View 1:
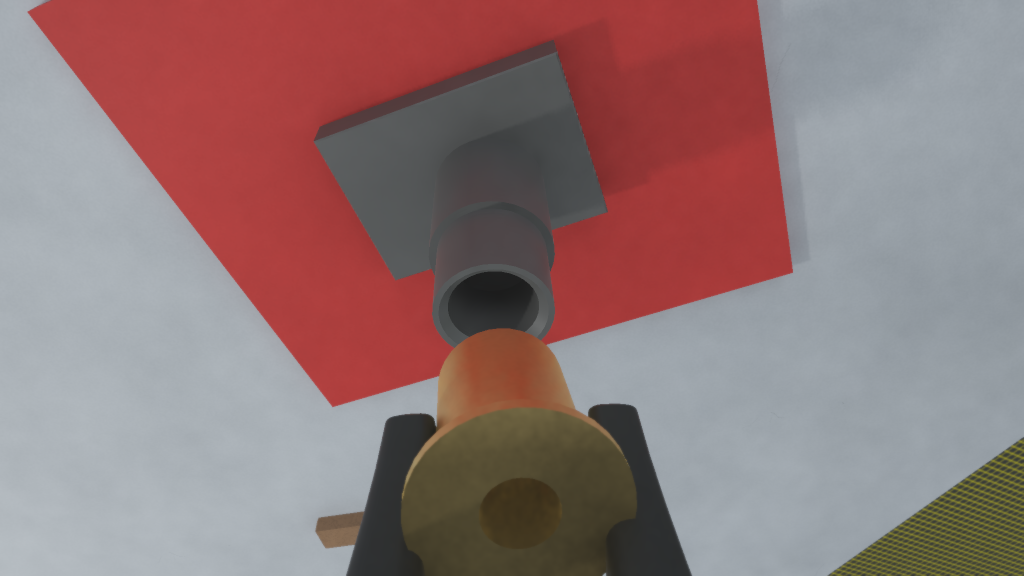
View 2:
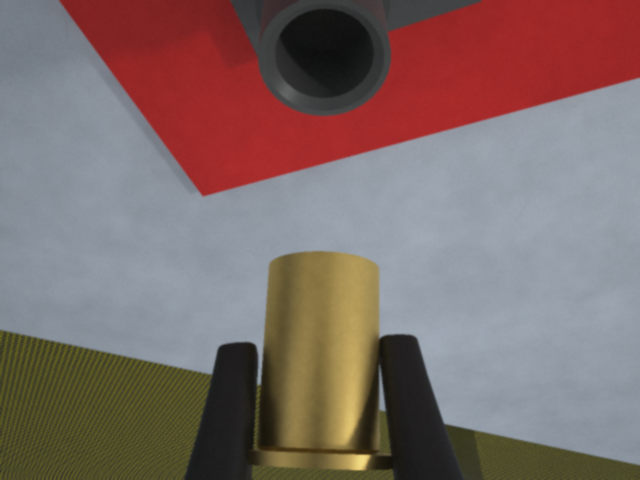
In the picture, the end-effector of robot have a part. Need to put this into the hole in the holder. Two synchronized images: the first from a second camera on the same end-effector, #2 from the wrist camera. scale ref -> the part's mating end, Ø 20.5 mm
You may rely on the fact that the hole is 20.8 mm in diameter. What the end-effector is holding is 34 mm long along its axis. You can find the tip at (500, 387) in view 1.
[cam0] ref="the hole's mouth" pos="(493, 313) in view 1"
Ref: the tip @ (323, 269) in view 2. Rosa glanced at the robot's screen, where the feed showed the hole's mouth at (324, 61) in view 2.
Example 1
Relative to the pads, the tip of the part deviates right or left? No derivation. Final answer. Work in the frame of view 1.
Left
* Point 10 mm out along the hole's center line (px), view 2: (325, 90)
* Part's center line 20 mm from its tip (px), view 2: (320, 379)
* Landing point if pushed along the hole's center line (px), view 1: (495, 247)
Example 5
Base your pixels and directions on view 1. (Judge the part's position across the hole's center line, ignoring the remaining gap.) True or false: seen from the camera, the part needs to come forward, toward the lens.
False
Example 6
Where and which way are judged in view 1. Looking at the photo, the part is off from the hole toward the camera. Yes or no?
Yes
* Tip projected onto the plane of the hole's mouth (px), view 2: (320, 130)
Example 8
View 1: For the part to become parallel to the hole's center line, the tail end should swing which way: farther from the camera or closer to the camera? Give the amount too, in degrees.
20 degrees farther
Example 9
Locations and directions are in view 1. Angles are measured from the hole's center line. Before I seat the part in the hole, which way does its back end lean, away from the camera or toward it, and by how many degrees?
Toward the camera, by 20 degrees.
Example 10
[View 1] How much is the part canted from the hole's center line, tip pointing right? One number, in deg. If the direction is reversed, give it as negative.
-3
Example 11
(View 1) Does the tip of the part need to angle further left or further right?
Further right
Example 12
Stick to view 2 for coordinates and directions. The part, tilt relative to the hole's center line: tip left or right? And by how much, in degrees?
3 degrees right
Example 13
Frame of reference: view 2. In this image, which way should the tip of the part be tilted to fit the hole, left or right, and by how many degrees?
Left, 3 degrees
